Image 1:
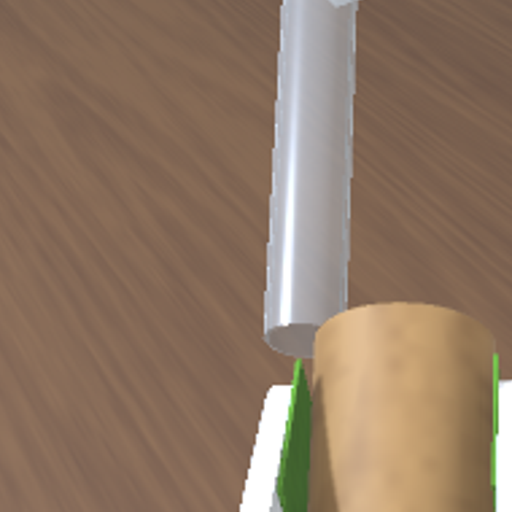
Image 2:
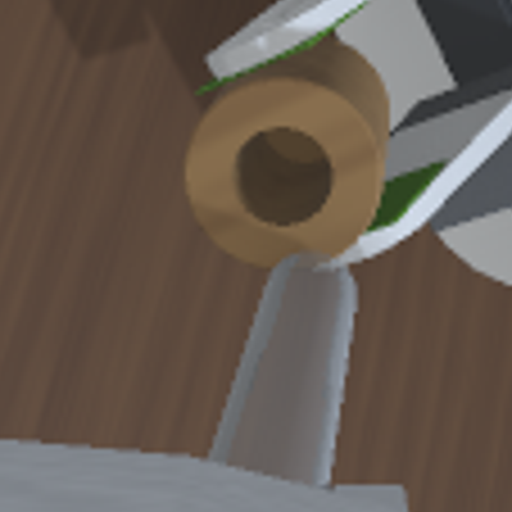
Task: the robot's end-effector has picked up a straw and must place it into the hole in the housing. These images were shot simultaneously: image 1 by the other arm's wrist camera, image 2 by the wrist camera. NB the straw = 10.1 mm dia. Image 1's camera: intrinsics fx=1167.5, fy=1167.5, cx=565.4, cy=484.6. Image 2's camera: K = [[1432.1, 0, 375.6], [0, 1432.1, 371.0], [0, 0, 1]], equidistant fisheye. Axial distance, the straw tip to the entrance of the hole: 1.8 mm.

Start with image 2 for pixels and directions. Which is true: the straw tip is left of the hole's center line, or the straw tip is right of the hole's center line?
Right
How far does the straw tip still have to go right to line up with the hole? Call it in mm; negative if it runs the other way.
-7
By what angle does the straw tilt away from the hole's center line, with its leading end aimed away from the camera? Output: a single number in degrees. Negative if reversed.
0
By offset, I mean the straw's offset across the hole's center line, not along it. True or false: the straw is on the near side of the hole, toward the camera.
False
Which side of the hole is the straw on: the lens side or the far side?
the far side
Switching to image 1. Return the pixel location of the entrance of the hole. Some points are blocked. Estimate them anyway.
[406, 342]
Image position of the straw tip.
[304, 341]
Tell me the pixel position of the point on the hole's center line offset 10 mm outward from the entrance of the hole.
[407, 270]
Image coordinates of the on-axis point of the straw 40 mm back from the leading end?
[316, 74]
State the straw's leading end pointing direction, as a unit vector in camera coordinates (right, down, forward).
[0.03, 0.95, -0.31]
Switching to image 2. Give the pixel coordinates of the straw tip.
[311, 294]
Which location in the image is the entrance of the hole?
[282, 177]
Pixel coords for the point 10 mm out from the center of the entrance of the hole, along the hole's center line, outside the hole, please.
[272, 200]
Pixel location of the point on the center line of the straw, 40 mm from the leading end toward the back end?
[274, 446]
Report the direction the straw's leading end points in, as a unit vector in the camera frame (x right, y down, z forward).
[0.04, -0.37, 0.93]
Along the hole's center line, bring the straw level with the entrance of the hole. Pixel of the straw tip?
[312, 289]
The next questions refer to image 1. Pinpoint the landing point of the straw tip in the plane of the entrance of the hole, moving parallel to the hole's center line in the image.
[304, 353]
